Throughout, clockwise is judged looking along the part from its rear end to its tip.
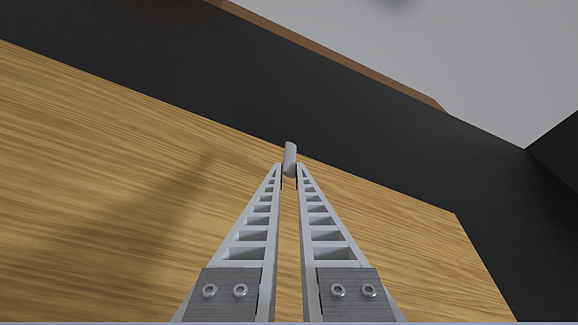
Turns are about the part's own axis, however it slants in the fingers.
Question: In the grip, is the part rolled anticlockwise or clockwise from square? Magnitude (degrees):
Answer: 26° clockwise
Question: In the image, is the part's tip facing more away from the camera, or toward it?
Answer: Away
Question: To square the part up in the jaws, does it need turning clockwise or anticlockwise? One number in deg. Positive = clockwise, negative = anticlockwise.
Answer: -26
